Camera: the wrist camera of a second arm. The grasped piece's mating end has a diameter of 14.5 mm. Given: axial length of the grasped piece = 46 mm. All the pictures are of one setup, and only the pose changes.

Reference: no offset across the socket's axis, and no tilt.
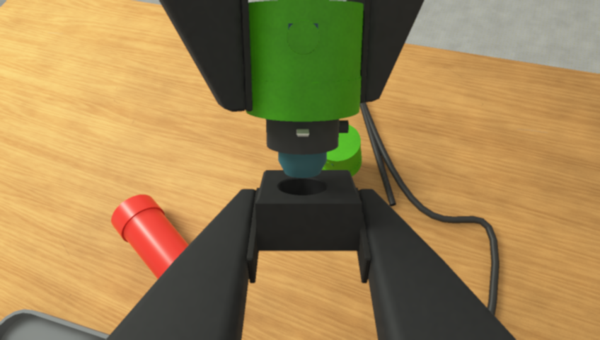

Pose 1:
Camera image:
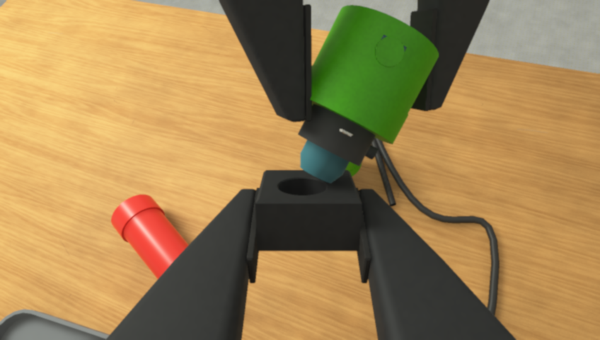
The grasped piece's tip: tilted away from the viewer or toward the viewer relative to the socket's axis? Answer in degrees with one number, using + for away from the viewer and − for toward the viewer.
-13

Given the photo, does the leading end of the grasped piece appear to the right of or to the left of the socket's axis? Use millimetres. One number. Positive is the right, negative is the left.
4.0
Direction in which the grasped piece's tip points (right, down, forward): [-0.45, 0.88, 0.11]

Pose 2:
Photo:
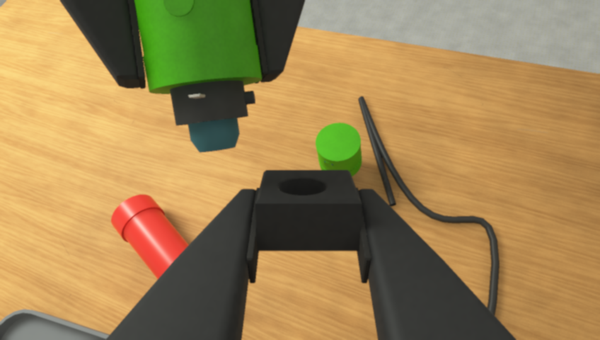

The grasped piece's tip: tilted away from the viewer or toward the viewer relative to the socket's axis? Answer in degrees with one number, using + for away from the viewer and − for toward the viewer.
-12

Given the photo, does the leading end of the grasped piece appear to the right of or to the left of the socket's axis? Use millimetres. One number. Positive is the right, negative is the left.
-25.1
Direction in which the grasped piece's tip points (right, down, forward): [0.13, 0.98, 0.13]

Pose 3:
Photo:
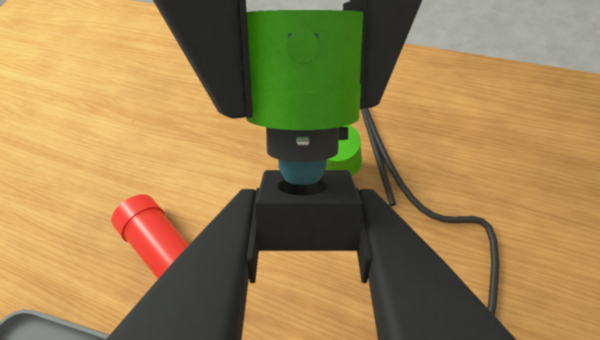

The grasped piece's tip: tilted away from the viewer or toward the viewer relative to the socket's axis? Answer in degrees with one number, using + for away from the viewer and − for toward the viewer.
0

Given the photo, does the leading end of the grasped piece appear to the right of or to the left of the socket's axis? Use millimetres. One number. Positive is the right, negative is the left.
0.0
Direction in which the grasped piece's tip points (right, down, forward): [0.00, 0.94, 0.33]

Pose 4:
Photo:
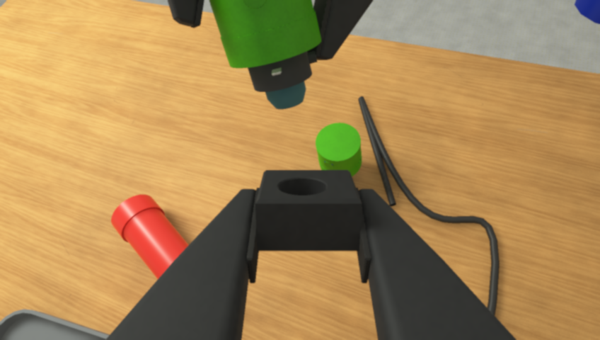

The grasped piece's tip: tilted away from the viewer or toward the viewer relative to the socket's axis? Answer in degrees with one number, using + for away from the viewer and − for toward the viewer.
9

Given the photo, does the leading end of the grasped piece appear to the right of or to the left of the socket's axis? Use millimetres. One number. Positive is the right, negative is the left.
-4.2
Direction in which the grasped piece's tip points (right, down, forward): [0.24, 0.86, 0.46]

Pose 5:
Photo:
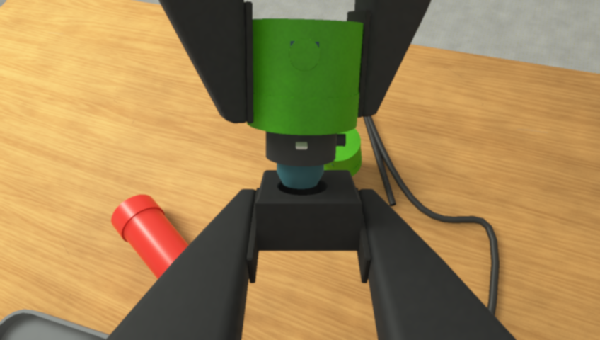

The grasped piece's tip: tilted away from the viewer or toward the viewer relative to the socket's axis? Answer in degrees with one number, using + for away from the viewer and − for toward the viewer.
-1

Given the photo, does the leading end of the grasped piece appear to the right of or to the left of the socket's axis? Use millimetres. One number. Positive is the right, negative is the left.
-0.8
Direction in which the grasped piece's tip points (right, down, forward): [-0.03, 0.95, 0.31]

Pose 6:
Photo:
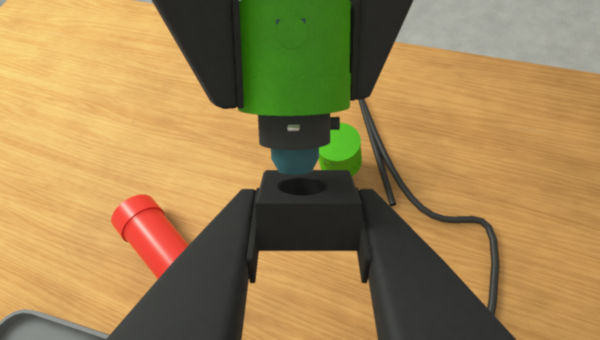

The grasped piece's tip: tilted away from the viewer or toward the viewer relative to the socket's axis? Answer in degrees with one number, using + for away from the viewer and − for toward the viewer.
-2

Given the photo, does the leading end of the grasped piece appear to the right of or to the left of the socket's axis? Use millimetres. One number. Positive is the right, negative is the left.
-2.1
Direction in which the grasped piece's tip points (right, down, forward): [0.02, 0.96, 0.28]

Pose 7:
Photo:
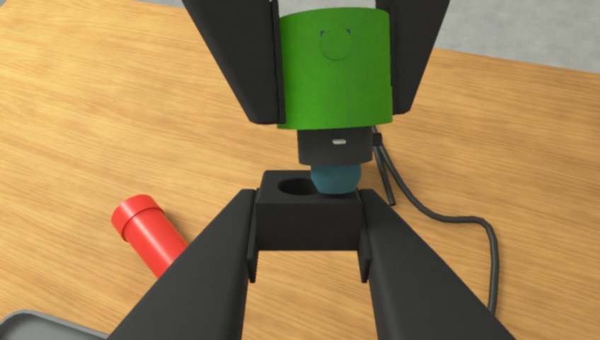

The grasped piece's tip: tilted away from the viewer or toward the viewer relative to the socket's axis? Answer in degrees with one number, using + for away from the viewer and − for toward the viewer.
-9

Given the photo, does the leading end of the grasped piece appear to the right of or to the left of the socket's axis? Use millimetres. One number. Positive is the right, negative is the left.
10.2
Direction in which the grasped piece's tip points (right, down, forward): [0.06, 0.98, 0.16]
